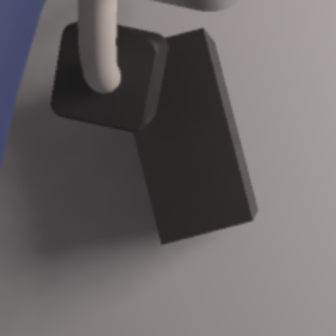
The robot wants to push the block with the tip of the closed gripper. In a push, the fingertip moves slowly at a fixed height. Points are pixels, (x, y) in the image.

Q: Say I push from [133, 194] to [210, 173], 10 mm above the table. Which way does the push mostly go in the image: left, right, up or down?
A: right

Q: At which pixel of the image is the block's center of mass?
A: [190, 135]

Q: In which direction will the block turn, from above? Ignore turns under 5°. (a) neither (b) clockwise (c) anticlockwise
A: c
